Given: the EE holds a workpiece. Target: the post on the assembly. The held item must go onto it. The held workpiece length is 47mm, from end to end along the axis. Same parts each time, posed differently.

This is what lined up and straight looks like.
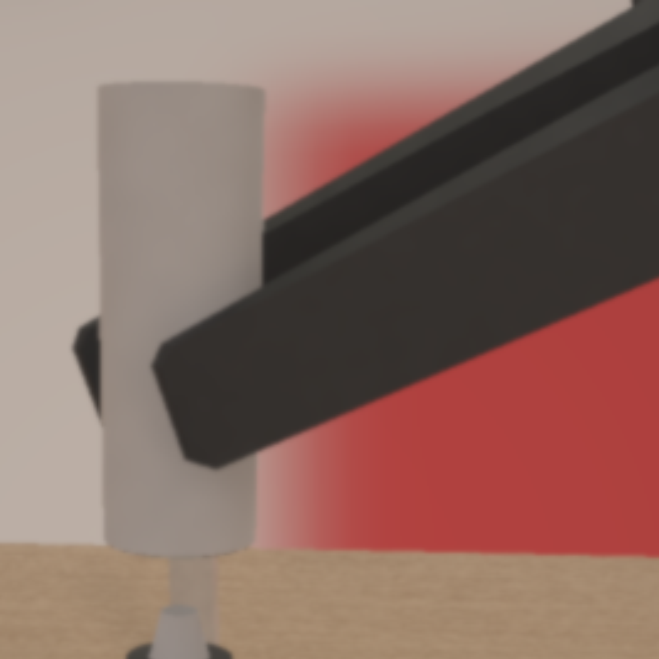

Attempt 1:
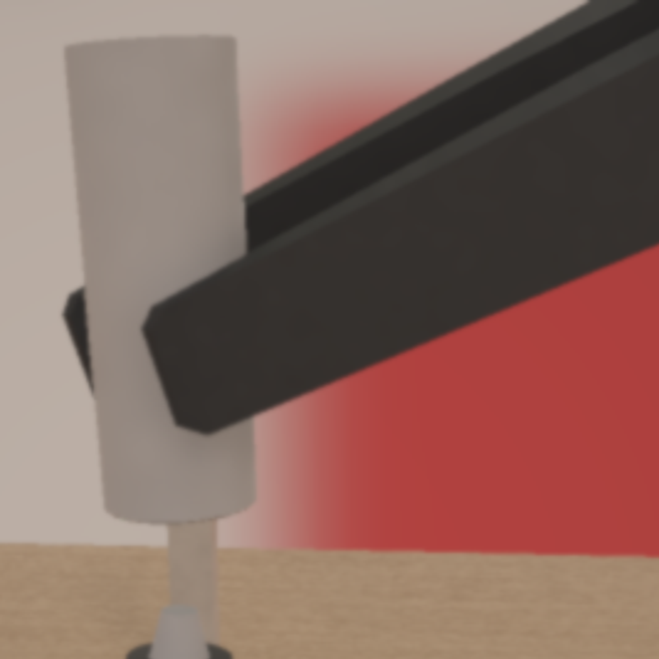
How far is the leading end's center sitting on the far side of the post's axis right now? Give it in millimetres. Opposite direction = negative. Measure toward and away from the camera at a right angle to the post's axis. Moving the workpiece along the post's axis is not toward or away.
0
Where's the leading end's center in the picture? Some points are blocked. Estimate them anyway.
(180, 503)
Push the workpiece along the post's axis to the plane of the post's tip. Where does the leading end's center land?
(180, 610)

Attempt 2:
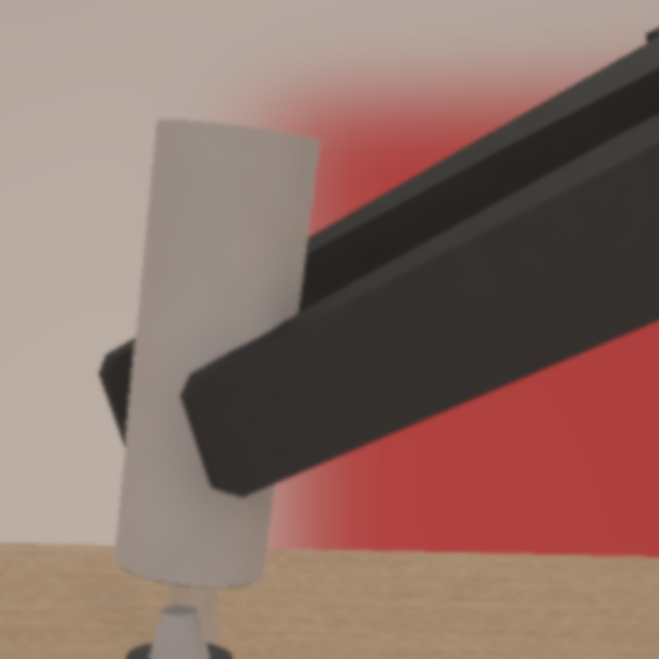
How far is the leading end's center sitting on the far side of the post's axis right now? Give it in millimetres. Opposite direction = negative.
+1
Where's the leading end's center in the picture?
(188, 567)
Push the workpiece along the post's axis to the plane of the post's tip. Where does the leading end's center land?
(188, 606)

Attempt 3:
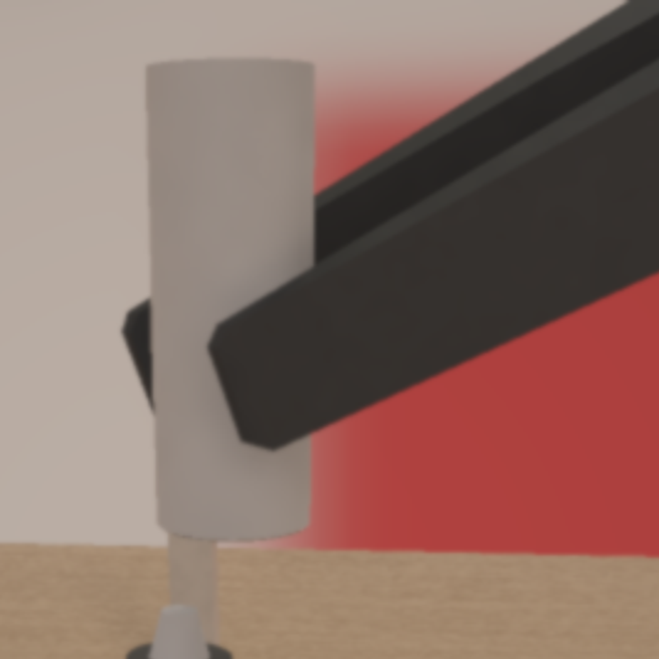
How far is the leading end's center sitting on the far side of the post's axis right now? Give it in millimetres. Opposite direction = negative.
-1
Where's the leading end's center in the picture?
(233, 523)
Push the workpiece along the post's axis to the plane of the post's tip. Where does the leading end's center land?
(232, 612)

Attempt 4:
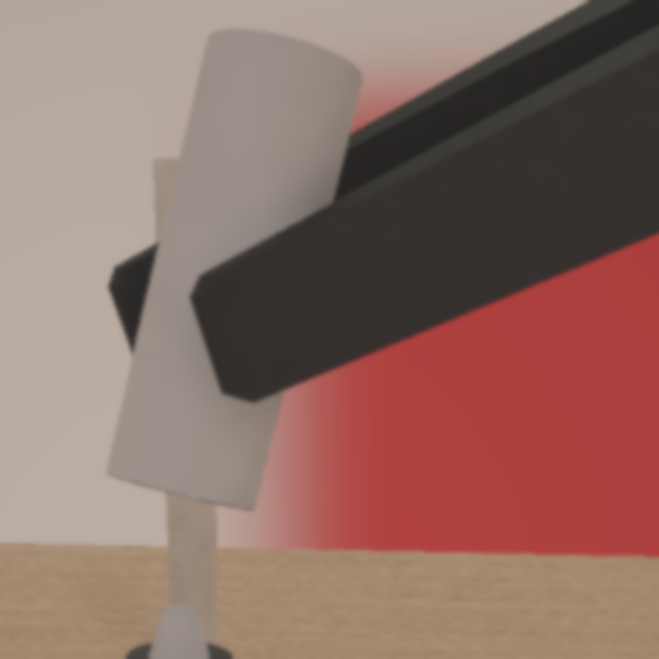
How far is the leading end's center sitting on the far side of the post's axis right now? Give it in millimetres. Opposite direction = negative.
0
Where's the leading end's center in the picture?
(180, 492)
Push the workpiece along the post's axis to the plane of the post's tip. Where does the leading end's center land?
(180, 610)

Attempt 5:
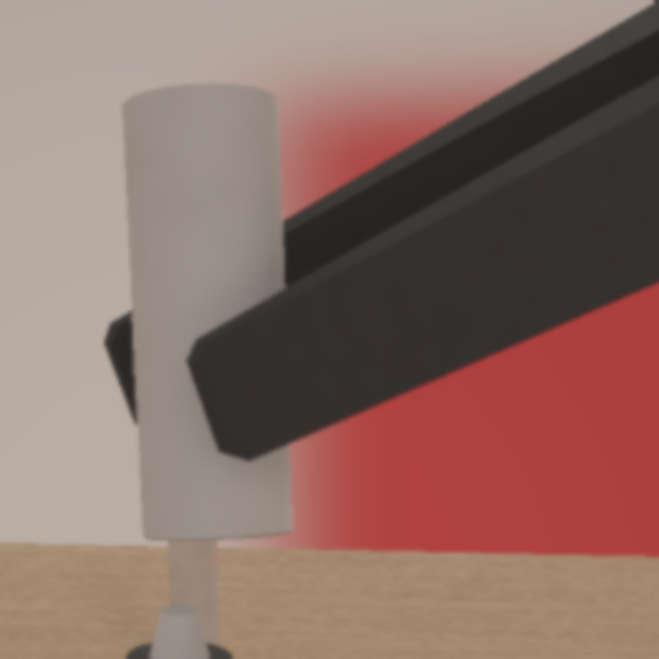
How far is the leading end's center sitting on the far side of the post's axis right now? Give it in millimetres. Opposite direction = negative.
+2
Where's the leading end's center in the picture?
(217, 535)
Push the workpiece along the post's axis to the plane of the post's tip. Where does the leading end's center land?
(216, 604)

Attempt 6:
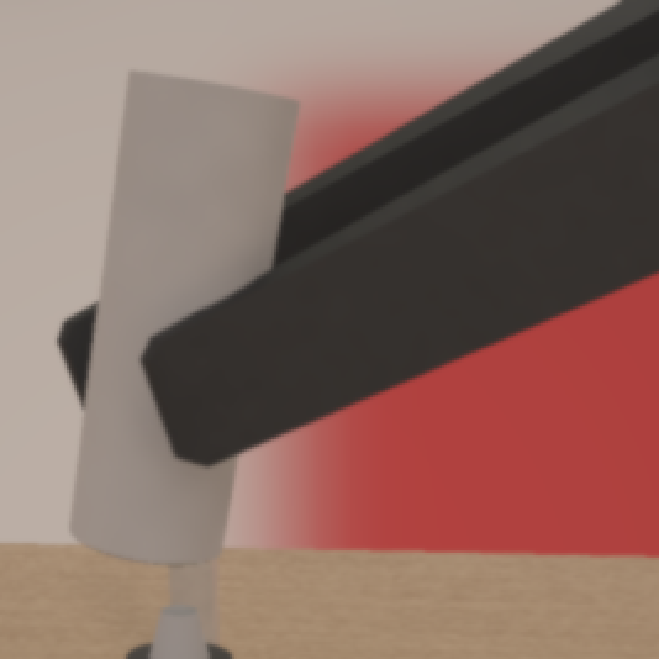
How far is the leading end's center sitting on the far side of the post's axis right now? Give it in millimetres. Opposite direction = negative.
-2
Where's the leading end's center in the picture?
(145, 540)
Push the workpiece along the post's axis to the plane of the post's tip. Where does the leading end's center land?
(145, 616)

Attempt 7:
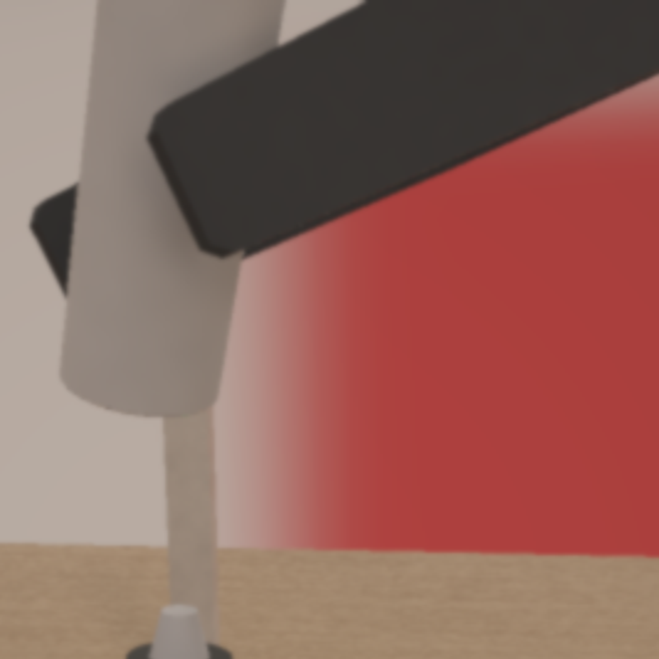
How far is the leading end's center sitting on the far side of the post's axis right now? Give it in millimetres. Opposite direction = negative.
-2
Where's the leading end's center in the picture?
(139, 385)
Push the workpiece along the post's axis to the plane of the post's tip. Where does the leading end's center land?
(140, 616)
